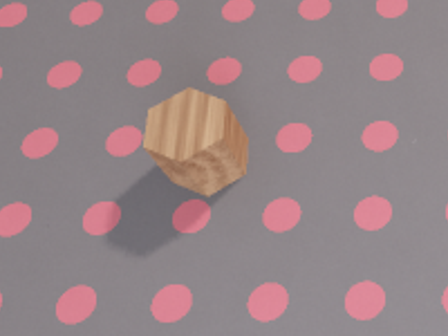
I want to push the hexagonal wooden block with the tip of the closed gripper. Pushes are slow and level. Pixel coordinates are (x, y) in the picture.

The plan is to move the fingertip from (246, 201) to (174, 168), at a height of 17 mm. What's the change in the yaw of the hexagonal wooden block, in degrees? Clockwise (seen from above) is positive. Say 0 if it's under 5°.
40
